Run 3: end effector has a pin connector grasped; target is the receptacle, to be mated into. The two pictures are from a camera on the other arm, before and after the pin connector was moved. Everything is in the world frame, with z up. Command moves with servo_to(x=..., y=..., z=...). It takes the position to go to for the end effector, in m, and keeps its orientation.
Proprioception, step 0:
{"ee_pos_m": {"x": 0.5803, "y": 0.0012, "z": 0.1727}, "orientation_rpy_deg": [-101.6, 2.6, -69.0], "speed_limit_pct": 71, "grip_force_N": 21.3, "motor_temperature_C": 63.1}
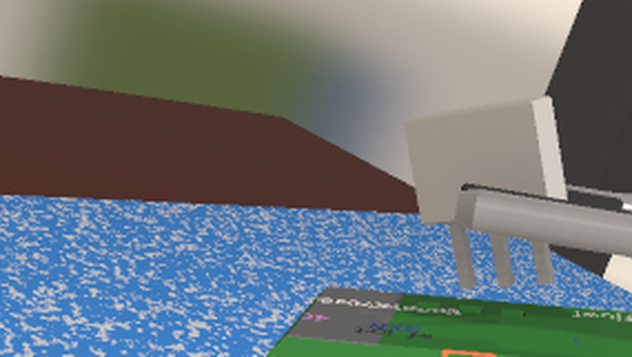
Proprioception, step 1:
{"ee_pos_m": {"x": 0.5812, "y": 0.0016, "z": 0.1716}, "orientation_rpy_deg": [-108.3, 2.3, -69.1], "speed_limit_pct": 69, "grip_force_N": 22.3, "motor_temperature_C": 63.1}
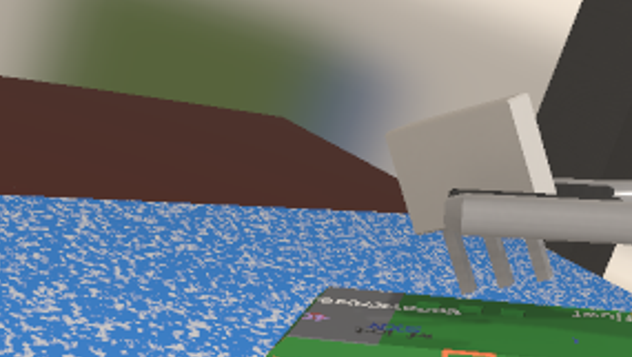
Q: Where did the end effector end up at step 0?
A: {"x": 0.5803, "y": 0.0012, "z": 0.1727}
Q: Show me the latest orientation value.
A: [-108.3, 2.3, -69.1]
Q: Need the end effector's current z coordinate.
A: 0.1716 m
